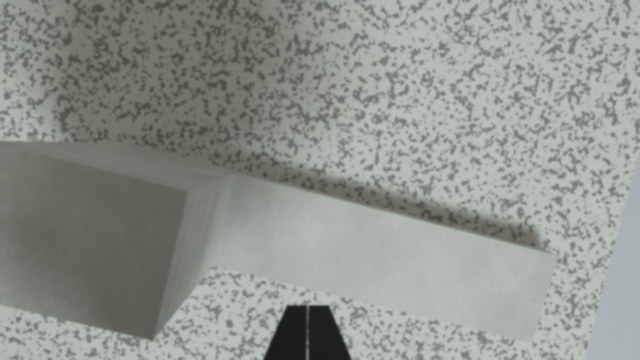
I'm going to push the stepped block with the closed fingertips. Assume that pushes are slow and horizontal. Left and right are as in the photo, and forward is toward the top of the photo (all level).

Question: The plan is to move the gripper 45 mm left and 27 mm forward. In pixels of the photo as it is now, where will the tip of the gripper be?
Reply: [131, 214]

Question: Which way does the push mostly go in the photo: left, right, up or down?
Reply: left

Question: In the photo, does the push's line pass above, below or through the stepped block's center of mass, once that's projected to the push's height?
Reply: Through it

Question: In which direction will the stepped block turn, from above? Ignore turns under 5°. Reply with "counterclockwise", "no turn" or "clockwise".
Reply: no turn

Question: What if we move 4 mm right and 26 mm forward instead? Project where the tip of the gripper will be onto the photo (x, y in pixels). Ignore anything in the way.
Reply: [323, 216]

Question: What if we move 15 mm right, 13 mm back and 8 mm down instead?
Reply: [359, 345]

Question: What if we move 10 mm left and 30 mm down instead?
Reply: [279, 278]

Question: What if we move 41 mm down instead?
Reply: [308, 269]

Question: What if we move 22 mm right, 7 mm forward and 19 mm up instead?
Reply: [408, 314]

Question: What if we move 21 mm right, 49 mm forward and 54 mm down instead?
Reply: [364, 133]
